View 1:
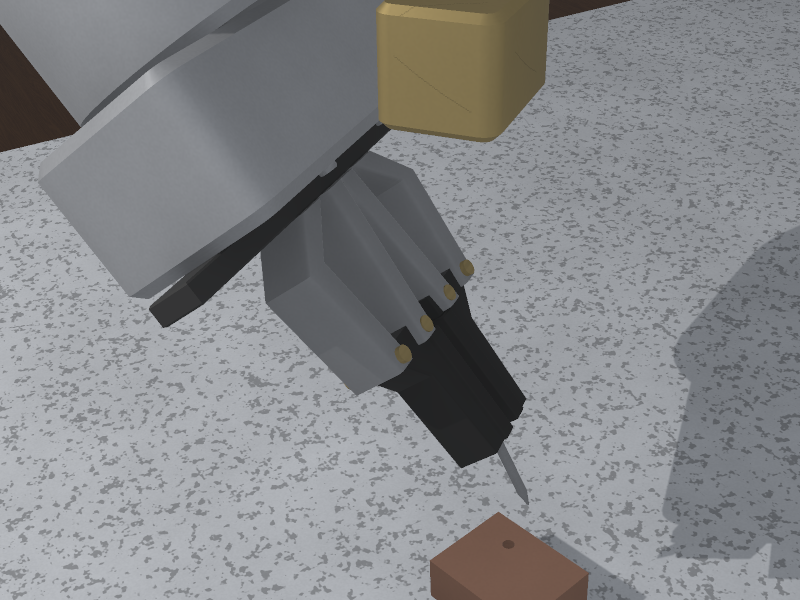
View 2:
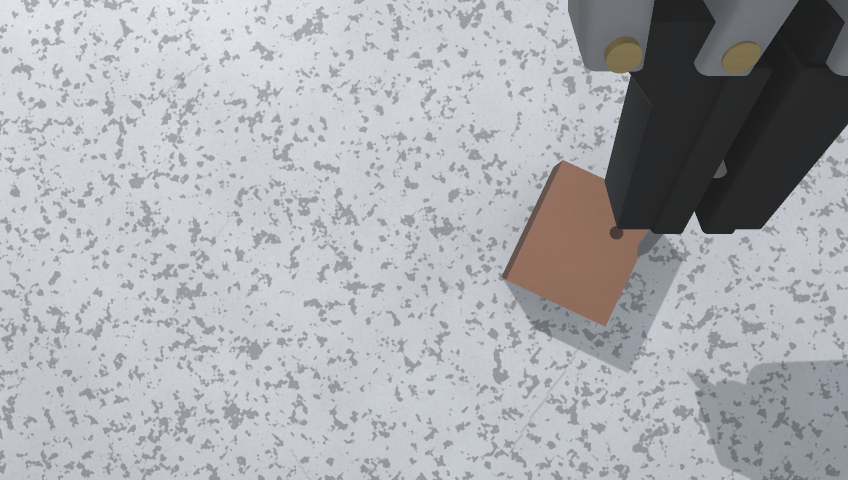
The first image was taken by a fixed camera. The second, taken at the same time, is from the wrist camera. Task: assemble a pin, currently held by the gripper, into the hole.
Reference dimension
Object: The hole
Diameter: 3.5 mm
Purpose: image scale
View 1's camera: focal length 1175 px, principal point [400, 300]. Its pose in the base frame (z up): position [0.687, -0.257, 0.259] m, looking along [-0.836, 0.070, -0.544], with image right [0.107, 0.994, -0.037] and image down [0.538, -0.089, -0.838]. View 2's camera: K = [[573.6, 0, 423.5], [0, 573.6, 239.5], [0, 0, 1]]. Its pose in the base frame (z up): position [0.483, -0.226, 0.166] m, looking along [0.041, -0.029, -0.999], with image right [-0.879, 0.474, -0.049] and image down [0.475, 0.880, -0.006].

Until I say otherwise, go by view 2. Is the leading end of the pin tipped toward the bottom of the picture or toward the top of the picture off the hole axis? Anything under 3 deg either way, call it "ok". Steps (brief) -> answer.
Leading end at [637, 255]
10 mm back along its center line: [653, 236]
If it were straight, that would be at [652, 256]
The difference has a component of 20.8 px toward the top of the picture
At about 4.69 px/mm, that's 20.8 / 4.69 = 4.4 mm
Its back end leans asin(4.4 / 10) = 26° that way, so its leading end points toward the bottom of the picture
=> down
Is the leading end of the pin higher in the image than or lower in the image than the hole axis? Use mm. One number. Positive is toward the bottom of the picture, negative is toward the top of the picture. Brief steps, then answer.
Leading end at [637, 255], hole at [616, 232]
Gap along the axis ≈ 17.4 mm
Pushed straight in, it lands at [616, 254]
Its miss has a component of 21.6 px toward the bottom of the picture
Scale that way ≈ 3.84 px/mm
Offset = 21.6 / 3.84 = 5.6 mm
=> +5.6
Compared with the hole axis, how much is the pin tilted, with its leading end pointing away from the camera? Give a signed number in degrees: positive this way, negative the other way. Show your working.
Leading end at [637, 255]
10 mm back along its center line: [653, 236]
If it were straight, that would be at [652, 256]
The difference has a component of 2.1 px further from the camera
At about 4.77 px/mm, that's 2.1 / 4.77 = 0.4 mm
Its back end leans asin(0.4 / 10) = 2° that way, so its leading end points nearer to the camera
=> -2
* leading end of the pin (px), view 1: [528, 504]
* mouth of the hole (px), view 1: [508, 544]
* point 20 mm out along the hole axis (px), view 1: [509, 492]
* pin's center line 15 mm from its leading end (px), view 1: [507, 460]
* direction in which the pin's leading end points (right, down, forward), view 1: [0.43, 0.85, 0.31]
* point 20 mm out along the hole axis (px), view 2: [641, 231]
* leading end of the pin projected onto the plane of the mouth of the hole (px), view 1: [527, 549]
